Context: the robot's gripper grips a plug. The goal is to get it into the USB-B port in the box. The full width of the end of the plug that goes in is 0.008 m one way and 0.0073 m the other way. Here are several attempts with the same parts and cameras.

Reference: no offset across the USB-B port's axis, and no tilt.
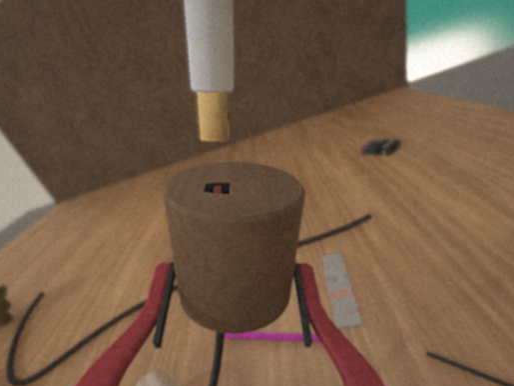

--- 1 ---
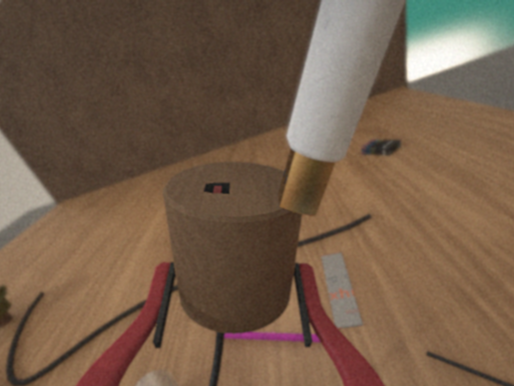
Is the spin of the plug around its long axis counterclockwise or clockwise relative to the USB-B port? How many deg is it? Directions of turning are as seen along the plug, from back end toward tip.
Clockwise, 2°
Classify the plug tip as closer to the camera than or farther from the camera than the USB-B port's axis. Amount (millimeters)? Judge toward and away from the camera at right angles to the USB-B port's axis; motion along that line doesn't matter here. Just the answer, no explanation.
Closer, 26.8 mm
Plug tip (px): x=295, y=204
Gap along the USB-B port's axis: 8.5 mm

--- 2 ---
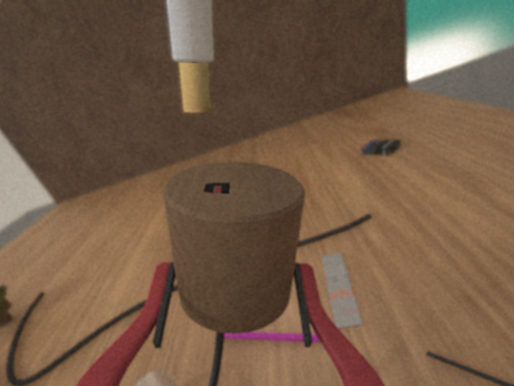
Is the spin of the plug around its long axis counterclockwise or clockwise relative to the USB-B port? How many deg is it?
Counterclockwise, 5°
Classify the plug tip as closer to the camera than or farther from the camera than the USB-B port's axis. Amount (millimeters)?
Farther, 7.6 mm
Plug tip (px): x=197, y=110
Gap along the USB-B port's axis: 20.2 mm

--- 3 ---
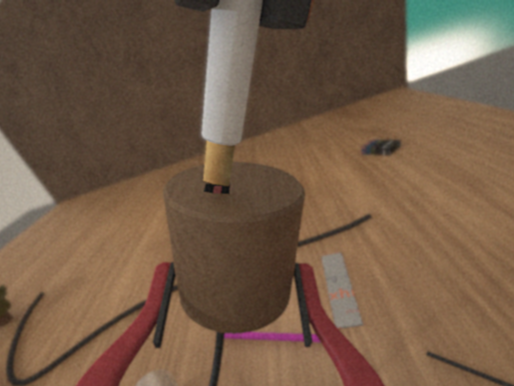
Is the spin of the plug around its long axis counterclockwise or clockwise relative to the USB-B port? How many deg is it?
Counterclockwise, 2°
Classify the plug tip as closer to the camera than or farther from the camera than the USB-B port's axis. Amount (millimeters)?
Closer, 2.5 mm
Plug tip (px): x=216, y=179
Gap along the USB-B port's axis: 3.6 mm
